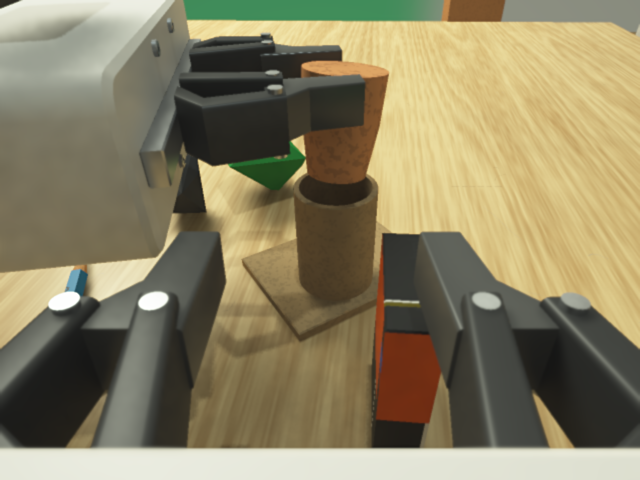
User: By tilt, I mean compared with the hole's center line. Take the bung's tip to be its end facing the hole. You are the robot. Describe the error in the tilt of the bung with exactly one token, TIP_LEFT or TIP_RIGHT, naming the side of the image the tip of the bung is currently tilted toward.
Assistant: TIP_LEFT

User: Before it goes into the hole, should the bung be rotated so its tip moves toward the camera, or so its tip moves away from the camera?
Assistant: It should be rotated so its tip moves away from the camera.

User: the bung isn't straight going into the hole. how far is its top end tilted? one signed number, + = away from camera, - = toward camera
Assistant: +6°

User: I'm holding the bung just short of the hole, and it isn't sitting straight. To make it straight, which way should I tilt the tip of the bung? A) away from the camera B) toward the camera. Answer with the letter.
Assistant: A
